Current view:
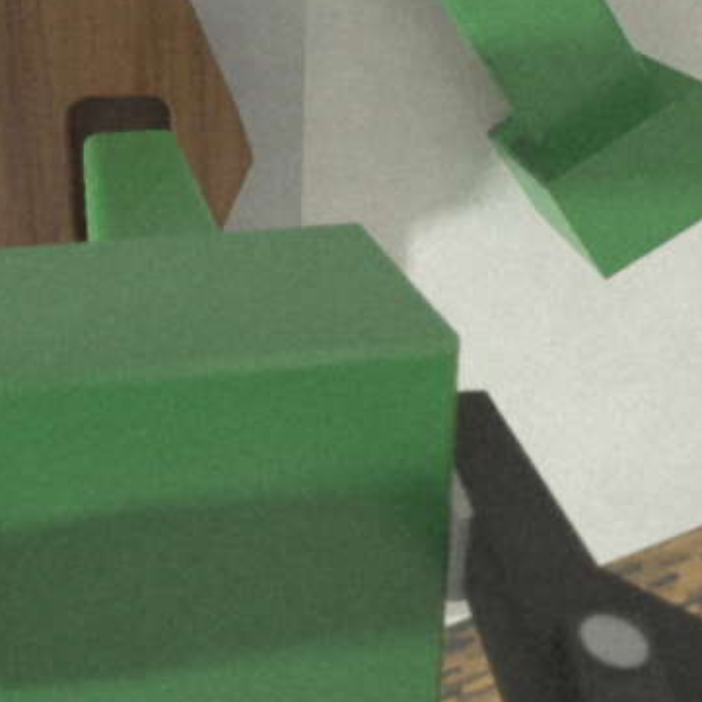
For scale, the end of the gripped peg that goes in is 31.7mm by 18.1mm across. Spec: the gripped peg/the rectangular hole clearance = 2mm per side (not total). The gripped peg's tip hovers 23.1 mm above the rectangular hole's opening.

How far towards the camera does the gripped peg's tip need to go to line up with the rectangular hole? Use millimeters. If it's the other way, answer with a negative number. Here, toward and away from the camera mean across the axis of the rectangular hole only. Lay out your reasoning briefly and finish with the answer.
Tip at (133, 209), rectangular hole at (122, 176)
Gap along the axis ≈ 23.1 mm
Pushed straight in, it lands at (134, 169)
Its miss has a component of 7.7 px nearer to the camera
Scale that way ≈ 4.29 px/mm
Offset = 7.7 / 4.29 = 1.8 mm
=> -1.8

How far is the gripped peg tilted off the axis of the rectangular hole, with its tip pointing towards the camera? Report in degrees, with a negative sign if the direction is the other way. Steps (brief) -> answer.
Tip at (133, 209)
50 mm back along its center line: (159, 323)
If it were straight, that would be at (128, 342)
The difference has a component of 18.9 px nearer to the camera
At about 6.11 px/mm, that's 18.9 / 6.11 = 3.1 mm
Its back end leans asin(3.1 / 50) = 4° that way, so its tip points further from the camera
=> -4

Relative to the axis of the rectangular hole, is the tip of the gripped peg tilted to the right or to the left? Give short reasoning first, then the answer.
Tip at (133, 209)
50 mm back along its center line: (159, 323)
If it were straight, that would be at (128, 342)
The difference has a component of 30.7 px to the right
At about 6.88 px/mm, that's 30.7 / 6.88 = 4.5 mm
Its back end leans asin(4.5 / 50) = 5° that way, so its tip points to the left
=> Left

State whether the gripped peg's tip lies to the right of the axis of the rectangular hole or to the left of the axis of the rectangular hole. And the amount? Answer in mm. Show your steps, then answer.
Tip at (133, 209), rectangular hole at (122, 176)
Gap along the axis ≈ 23.1 mm
Pushed straight in, it lands at (134, 169)
Its miss has a component of 12.3 px to the right
Scale that way ≈ 4.58 px/mm
Offset = 12.3 / 4.58 = 2.7 mm
=> Right, 2.7 mm

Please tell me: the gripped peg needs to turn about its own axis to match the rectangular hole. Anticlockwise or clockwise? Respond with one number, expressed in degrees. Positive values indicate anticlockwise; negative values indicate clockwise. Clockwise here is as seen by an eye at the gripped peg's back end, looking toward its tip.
0

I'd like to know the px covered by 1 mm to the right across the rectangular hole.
4.6
